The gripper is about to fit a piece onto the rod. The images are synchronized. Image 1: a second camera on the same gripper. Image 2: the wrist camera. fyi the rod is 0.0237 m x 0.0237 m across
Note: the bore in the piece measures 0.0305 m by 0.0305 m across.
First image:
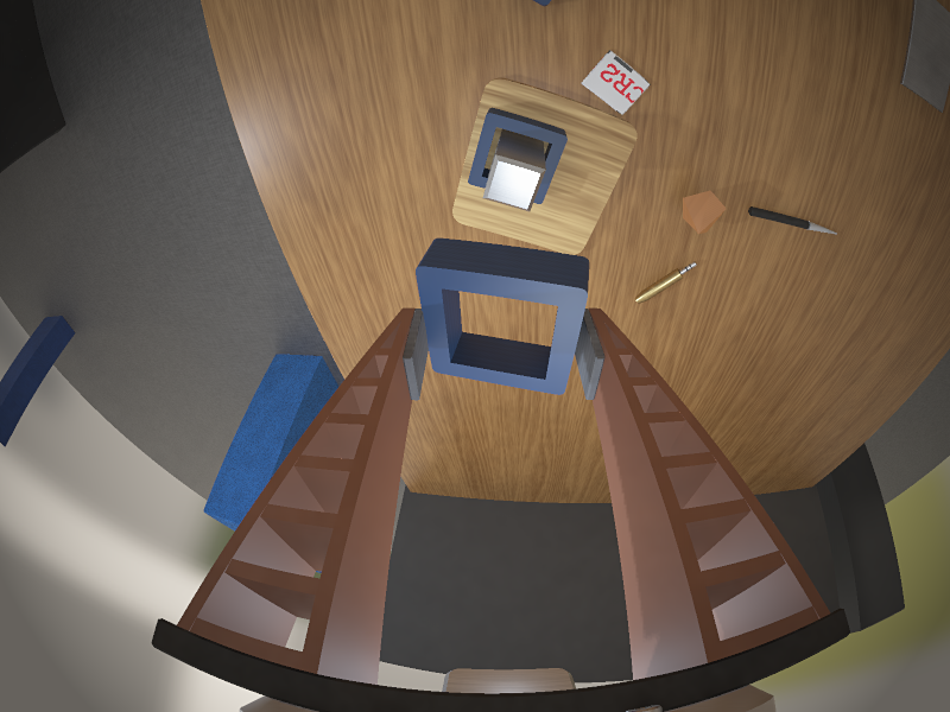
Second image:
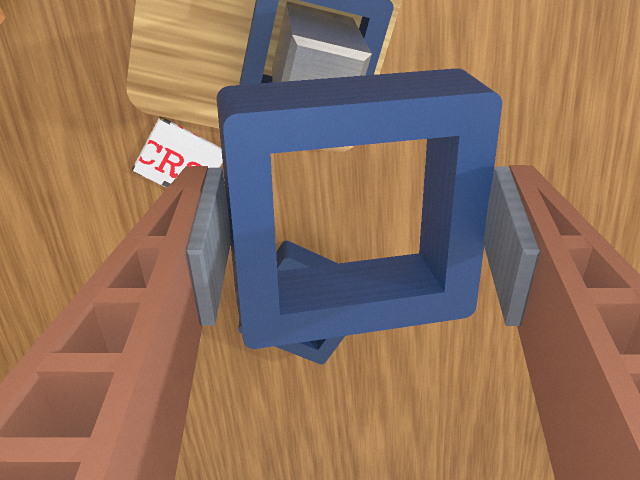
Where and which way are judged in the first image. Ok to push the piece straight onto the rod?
No. Swing the piece's tail end 7 deg right, pivoting on its leading end. Twist it 15 deg clockwise, as seen from its tail end. Shift the piece 5.0 mm towards the camera. Then push it straight on.
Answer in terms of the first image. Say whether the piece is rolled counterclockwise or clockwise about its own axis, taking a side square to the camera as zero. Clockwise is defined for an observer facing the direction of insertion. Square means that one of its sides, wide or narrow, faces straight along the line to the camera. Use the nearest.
Counterclockwise
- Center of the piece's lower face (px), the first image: [507, 305]
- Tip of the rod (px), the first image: [513, 185]
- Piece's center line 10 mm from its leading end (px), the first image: [500, 327]
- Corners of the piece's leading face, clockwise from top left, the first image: [432, 236], [590, 257], [568, 362], [445, 341]
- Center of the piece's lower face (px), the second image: [345, 193]
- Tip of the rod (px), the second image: [322, 85]
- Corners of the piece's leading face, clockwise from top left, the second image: [215, 86], [468, 66], [448, 276], [236, 305]
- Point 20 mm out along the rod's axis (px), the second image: [328, 109]
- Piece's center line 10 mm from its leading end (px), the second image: [359, 218]
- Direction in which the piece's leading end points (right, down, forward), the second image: [-0.21, -0.49, 0.85]
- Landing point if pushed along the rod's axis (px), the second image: [315, 68]
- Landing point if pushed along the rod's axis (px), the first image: [517, 195]
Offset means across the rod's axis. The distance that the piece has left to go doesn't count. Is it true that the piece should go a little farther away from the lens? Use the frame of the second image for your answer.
Yes
